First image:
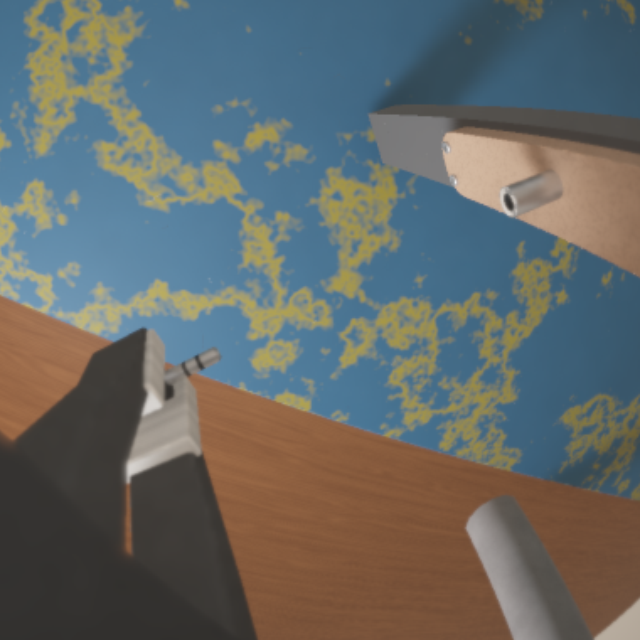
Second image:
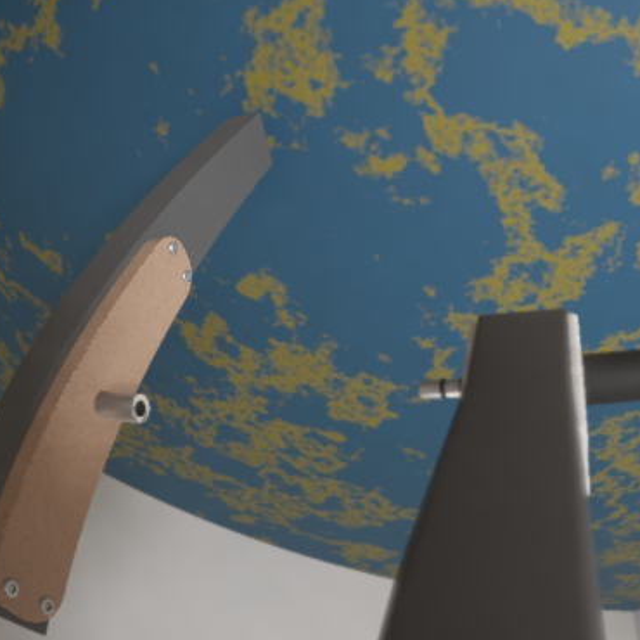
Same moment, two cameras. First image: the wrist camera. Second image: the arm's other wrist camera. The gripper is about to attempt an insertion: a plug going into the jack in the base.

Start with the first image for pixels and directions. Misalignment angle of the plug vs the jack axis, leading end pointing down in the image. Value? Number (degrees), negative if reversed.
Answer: -10
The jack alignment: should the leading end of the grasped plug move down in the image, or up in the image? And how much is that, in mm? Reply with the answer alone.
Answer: up, 9.4 mm
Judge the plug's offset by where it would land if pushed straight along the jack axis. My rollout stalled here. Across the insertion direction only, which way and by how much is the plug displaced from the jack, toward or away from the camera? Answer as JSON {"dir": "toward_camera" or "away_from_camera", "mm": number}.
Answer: {"dir": "away_from_camera", "mm": 4.6}
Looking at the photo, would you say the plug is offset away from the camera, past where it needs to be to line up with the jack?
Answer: Yes
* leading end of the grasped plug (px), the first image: (218, 352)
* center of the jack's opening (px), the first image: (508, 202)
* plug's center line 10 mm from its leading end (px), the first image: (179, 372)
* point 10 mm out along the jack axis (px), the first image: (474, 215)
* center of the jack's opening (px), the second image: (140, 408)
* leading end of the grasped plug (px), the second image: (420, 389)
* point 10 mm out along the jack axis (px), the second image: (168, 411)
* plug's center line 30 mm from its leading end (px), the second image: (587, 379)
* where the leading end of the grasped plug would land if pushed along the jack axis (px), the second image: (118, 381)
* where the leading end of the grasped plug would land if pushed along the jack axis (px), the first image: (513, 244)
